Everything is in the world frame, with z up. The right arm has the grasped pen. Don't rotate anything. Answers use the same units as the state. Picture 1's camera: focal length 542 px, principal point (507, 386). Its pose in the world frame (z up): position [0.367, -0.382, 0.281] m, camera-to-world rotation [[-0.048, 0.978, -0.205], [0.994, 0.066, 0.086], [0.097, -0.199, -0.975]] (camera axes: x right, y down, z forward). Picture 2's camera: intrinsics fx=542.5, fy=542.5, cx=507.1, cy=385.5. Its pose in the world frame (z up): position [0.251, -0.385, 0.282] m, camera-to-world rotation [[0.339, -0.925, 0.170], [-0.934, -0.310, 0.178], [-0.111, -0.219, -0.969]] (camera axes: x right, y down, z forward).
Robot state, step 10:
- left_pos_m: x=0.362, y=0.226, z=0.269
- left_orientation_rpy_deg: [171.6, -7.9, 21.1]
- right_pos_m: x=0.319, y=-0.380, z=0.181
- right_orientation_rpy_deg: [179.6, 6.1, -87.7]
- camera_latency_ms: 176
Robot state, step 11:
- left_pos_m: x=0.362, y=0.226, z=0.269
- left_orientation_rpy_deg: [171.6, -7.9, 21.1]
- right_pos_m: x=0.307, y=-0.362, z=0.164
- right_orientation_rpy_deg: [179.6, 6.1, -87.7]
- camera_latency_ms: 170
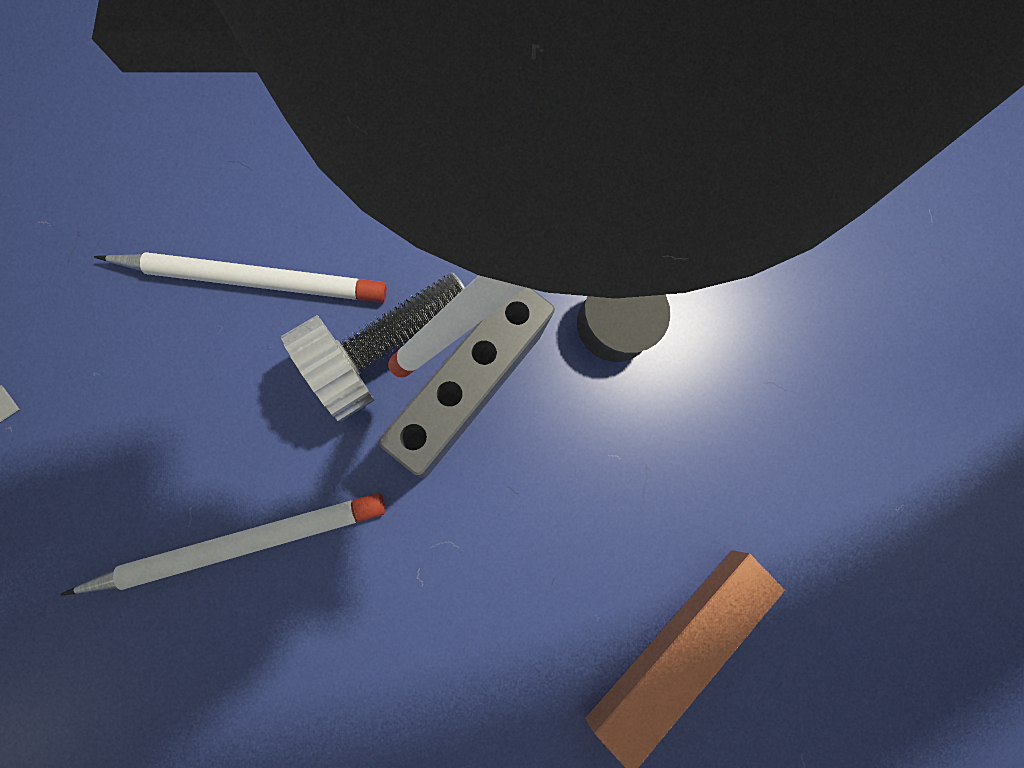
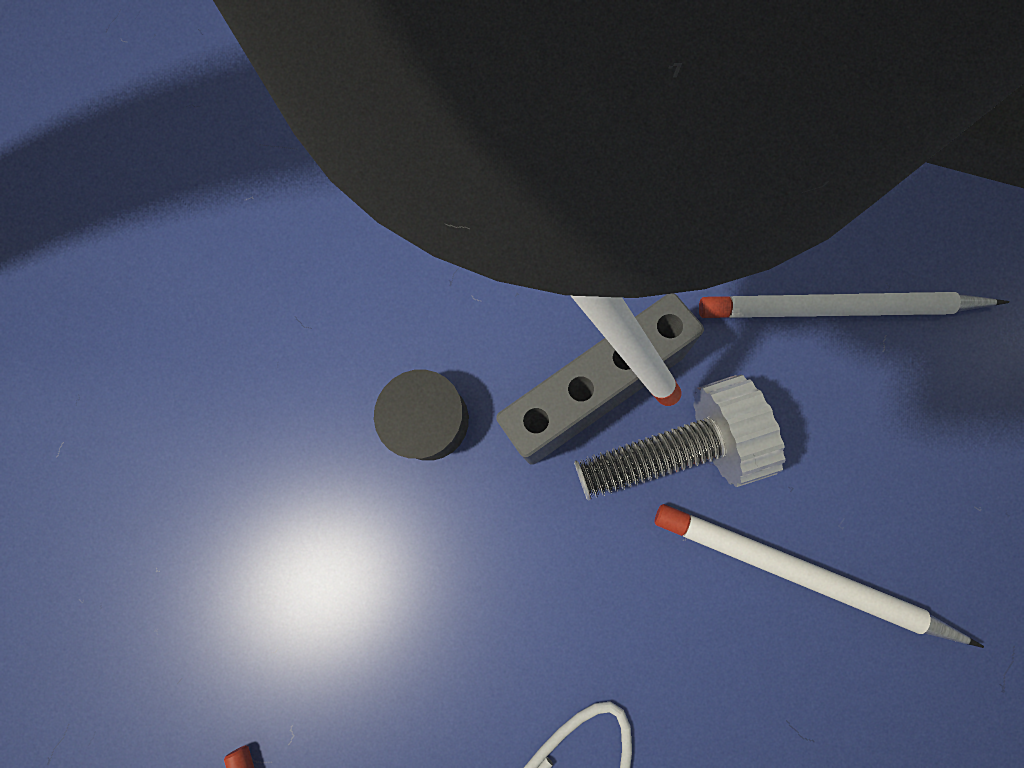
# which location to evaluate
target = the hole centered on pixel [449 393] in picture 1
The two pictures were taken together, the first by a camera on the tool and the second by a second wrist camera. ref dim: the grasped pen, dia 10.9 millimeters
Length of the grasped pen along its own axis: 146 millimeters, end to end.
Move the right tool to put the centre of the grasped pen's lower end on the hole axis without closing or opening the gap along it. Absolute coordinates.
x=0.318, y=-0.340, z=0.164
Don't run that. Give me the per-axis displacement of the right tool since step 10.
x=-0.012, y=0.018, z=-0.017
